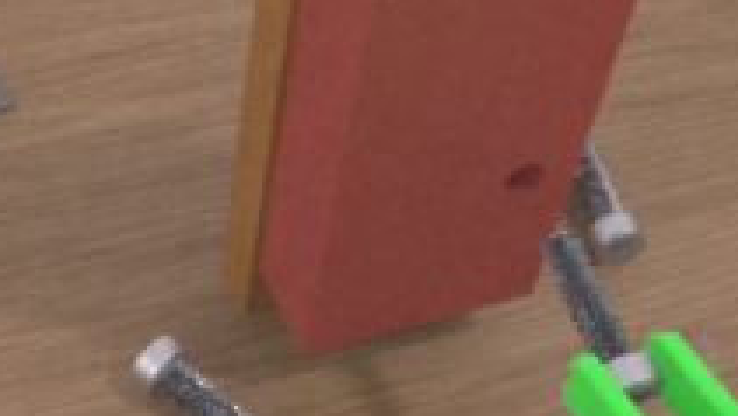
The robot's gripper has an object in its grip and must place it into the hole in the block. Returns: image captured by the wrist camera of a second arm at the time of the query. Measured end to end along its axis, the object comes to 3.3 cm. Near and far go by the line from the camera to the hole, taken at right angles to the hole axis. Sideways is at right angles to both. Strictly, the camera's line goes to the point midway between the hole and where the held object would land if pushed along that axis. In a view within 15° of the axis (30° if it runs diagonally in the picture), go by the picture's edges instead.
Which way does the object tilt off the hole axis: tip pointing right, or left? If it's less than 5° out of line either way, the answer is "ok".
right
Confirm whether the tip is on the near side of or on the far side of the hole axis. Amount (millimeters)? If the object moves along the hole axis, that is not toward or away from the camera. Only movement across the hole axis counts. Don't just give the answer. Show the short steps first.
Tip at [558, 239], hole at [523, 181]
Gap along the axis ≈ 14.5 mm
Pushed straight in, it lands at [519, 186]
Its miss has a component of 2.2 px to the far side
Scale that way ≈ 2.82 px/mm
Offset = 2.2 / 2.82 = 0.8 mm
Final answer: 0.8 mm to the far side
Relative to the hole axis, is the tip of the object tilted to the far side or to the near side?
near side
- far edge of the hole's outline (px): [530, 191]
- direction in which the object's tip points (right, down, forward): [-0.27, -0.80, 0.54]
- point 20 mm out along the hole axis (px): [578, 256]
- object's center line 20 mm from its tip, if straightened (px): [617, 320]
